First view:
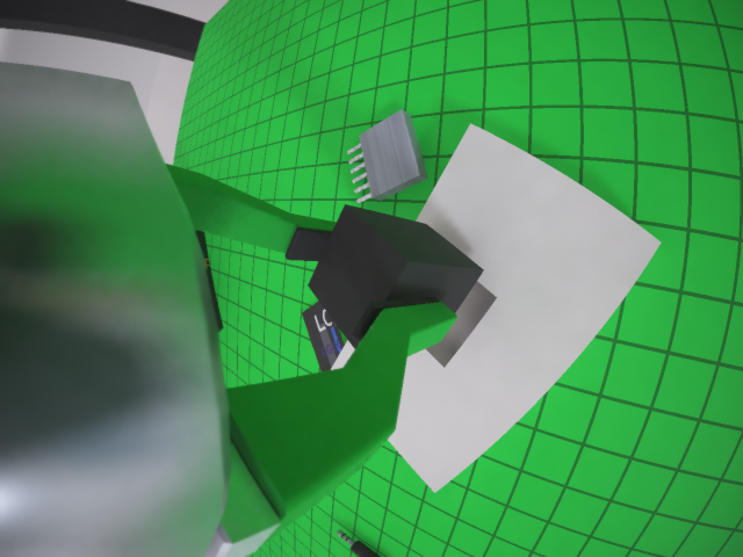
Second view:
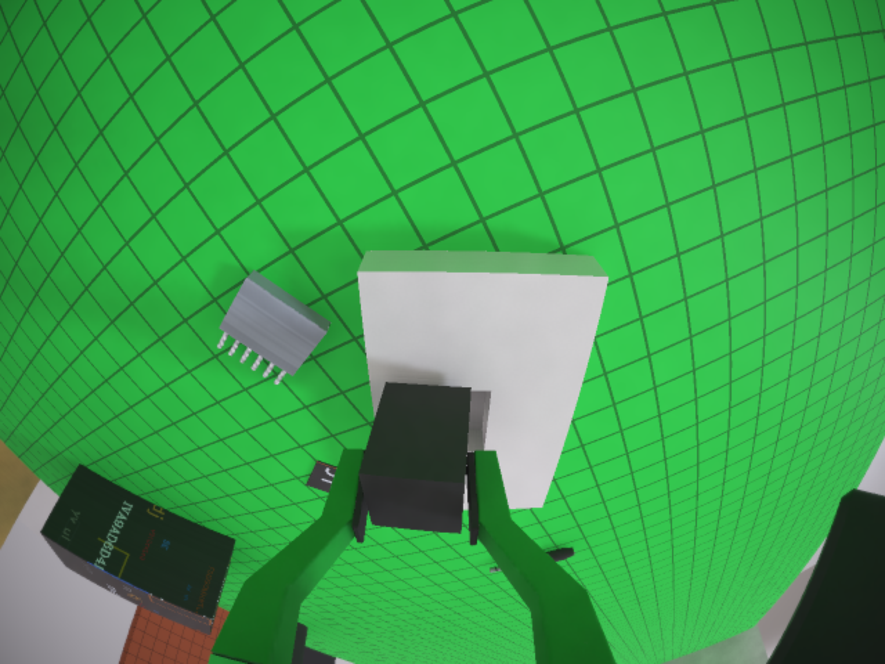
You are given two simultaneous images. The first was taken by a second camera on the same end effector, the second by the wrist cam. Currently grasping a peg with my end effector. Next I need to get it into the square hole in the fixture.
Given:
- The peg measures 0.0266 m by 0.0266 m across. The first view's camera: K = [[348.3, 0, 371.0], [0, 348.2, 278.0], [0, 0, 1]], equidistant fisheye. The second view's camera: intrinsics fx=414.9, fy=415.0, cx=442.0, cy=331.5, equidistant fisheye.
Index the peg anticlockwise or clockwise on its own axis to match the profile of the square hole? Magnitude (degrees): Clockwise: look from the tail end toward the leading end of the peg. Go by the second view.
1° clockwise
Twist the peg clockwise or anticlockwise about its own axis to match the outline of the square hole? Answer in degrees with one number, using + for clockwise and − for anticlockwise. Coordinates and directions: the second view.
1
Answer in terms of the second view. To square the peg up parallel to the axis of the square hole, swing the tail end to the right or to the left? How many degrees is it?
5° right
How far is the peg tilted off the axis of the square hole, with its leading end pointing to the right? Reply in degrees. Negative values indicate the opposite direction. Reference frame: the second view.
5
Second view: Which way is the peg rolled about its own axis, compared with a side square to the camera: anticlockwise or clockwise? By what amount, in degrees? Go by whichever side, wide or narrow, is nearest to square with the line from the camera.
8° anticlockwise
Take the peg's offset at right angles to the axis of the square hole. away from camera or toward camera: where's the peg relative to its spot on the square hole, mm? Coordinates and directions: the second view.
toward camera, 6.8 mm
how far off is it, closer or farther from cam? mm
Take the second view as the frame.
closer, 6.8 mm
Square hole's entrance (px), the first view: (437, 304)
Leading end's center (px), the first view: (432, 279)
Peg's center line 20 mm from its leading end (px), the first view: (391, 277)
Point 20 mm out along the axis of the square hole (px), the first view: (402, 310)
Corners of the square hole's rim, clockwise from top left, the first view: (428, 241), (497, 297), (444, 367), (387, 310)
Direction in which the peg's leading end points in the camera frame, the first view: [0.71, 0.03, 0.70]
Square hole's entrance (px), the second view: (443, 422)
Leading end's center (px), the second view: (428, 415)
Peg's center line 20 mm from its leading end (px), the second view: (420, 462)
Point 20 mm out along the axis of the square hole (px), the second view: (443, 469)
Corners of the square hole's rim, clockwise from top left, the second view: (397, 389), (491, 390), (484, 450), (402, 450)
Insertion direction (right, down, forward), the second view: [0.00, -0.56, 0.83]
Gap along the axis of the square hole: 3.0 mm
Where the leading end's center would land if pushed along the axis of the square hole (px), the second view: (429, 408)
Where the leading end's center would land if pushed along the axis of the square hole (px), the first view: (437, 279)
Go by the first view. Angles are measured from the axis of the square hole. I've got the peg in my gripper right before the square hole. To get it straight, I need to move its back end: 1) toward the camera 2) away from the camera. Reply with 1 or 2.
1
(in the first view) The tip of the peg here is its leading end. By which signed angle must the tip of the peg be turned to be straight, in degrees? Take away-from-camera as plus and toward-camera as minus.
+4°
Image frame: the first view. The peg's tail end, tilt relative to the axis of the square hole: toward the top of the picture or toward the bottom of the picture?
Up
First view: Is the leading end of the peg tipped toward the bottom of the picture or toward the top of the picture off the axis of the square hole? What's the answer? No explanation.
Down
